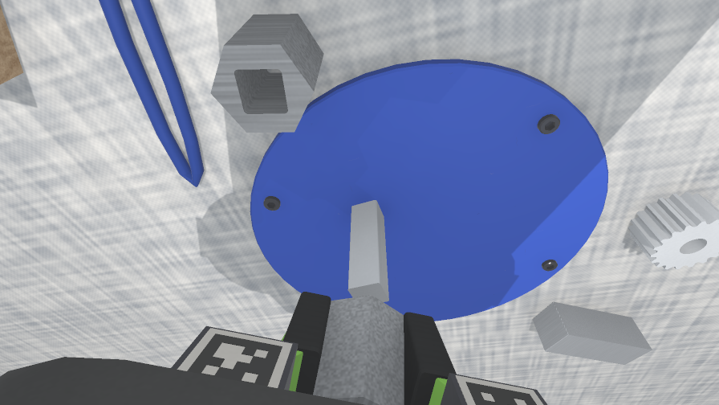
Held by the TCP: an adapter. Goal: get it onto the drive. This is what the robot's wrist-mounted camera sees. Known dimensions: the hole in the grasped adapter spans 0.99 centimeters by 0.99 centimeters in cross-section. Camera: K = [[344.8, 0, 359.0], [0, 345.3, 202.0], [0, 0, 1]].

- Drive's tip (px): [368, 295]
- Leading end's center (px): [363, 319]
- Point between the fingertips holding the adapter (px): [359, 342]
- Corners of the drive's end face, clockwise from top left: [347, 289], [379, 282], [389, 301], [359, 306]
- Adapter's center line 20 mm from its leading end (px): [355, 396]
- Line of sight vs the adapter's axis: 57°
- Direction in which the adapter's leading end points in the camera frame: [0.10, -0.61, 0.79]
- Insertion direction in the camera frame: [0.01, -0.66, 0.75]
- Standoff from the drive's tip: 7 mm
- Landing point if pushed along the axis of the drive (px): [363, 296]
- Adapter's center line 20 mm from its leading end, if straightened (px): [363, 399]
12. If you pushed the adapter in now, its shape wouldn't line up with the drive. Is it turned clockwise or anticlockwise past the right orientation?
It's turned clockwise past it.
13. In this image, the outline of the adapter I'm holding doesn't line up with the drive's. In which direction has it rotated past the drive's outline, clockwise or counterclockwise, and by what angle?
Clockwise, 30°.
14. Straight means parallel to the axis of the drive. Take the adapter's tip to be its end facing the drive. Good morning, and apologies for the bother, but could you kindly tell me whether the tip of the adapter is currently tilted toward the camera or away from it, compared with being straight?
Away
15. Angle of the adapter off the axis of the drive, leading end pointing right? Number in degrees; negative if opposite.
5
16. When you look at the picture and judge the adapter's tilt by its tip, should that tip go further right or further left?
The tip should go further left.
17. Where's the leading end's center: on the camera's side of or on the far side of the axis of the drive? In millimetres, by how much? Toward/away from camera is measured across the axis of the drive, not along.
Far side, 1 mm
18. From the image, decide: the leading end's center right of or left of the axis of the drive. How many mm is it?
Left, 1 mm
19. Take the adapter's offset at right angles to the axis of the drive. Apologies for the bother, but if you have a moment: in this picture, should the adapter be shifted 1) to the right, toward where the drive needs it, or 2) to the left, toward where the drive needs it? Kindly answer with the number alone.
1
